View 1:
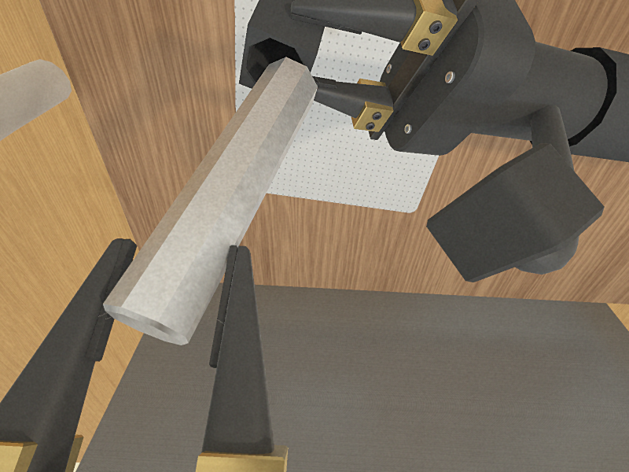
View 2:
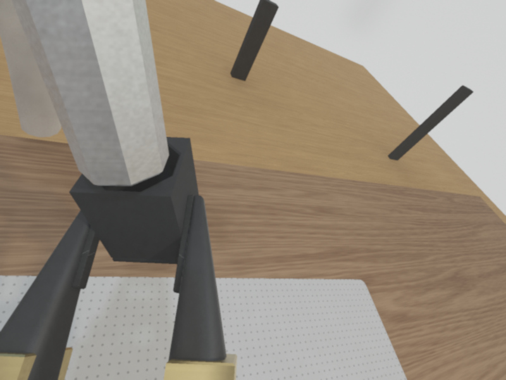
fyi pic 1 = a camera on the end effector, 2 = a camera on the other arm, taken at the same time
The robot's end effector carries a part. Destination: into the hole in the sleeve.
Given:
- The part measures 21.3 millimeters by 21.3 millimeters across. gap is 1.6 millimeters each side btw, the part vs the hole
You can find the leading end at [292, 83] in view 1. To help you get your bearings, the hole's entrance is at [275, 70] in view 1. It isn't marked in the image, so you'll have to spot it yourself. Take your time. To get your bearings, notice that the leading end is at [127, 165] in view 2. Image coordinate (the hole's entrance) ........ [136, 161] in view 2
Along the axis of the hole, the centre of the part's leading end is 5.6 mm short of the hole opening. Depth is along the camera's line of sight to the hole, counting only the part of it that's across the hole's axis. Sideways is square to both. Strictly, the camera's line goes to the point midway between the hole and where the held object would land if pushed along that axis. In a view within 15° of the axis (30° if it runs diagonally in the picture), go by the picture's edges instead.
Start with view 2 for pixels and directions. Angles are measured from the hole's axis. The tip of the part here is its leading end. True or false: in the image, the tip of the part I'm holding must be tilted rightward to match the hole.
True
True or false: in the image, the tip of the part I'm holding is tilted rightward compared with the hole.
False
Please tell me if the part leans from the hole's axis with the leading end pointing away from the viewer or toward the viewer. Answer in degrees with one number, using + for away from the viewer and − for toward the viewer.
-7
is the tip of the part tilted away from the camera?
no
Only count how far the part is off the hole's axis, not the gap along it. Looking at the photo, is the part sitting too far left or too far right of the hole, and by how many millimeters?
Too far left, 2.8 mm
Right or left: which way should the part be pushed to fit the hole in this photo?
It should be pushed to the right.
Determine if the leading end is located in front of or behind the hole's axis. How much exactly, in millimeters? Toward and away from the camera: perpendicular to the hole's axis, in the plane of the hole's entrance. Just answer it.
in front, 8.1 mm
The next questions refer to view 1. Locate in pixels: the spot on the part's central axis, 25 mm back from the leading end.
[269, 121]
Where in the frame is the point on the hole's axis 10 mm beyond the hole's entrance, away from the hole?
[269, 85]
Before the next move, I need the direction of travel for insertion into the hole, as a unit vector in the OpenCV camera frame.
[0.17, -0.86, 0.47]
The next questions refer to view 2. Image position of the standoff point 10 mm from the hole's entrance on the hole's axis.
[127, 134]
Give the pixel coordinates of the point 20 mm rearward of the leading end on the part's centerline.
[108, 92]
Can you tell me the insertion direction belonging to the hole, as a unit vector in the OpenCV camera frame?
[-0.04, 0.70, 0.71]
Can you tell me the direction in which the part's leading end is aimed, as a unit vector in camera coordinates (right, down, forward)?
[-0.05, 0.80, 0.60]
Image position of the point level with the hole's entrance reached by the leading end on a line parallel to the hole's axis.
[133, 180]
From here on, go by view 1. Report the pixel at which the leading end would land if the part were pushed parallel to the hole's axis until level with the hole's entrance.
[295, 74]
